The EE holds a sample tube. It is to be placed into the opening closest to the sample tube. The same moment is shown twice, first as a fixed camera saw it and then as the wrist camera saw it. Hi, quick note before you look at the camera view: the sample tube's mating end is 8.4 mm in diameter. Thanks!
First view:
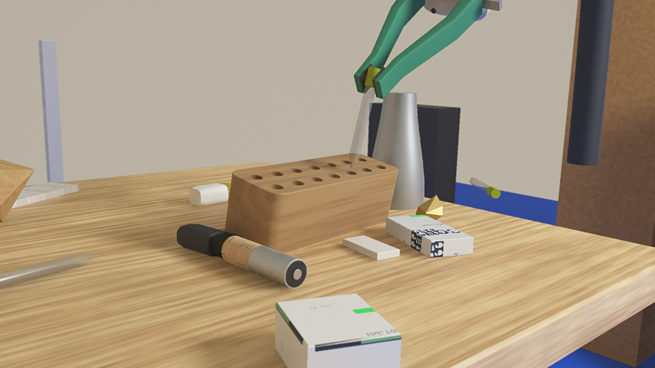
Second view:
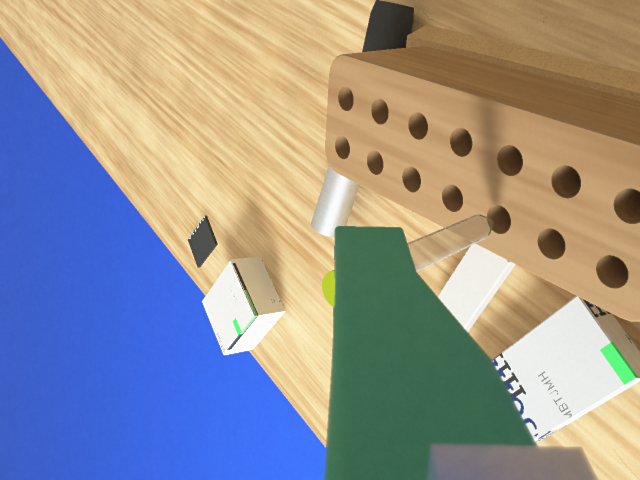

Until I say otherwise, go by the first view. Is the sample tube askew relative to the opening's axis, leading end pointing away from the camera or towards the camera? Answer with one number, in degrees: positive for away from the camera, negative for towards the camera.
-11.8

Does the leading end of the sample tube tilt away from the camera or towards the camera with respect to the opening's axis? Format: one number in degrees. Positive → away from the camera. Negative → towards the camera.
-11.8
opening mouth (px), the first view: (350, 172)
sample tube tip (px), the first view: (351, 167)
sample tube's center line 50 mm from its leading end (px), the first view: (366, 105)
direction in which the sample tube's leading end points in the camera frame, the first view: [-0.23, 0.97, 0.10]
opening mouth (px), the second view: (498, 219)
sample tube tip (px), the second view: (490, 222)
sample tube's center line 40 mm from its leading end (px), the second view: (425, 251)
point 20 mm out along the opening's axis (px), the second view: (458, 233)
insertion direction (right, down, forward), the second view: [0.80, -0.24, 0.56]
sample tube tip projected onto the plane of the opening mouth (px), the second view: (498, 219)
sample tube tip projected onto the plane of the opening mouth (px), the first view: (350, 172)
